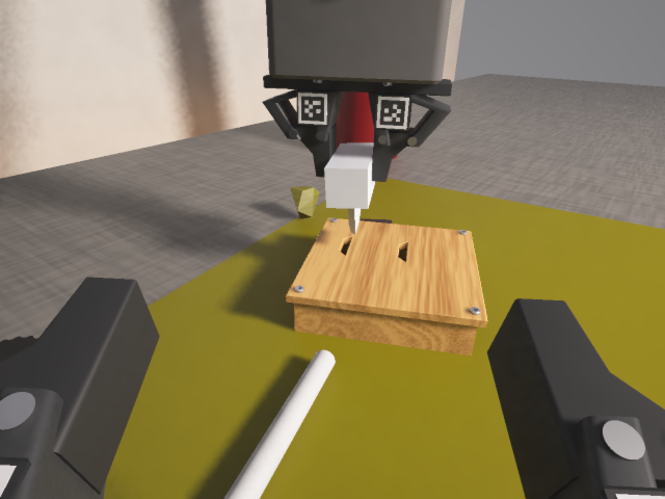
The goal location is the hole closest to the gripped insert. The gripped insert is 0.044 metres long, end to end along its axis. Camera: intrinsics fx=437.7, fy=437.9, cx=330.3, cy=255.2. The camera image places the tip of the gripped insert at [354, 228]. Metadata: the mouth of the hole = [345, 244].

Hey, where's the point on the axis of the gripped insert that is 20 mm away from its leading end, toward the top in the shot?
[353, 196]
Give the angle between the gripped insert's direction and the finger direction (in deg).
4
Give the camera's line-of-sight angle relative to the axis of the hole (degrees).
64
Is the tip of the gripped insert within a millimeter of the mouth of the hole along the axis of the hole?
No
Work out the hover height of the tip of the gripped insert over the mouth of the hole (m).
0.011
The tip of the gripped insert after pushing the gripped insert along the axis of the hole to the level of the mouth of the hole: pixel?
[353, 245]
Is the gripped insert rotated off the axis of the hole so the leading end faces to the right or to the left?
Right
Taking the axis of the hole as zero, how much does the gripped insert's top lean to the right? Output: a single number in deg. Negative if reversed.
-3
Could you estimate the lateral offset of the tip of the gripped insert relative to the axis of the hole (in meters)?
0.005
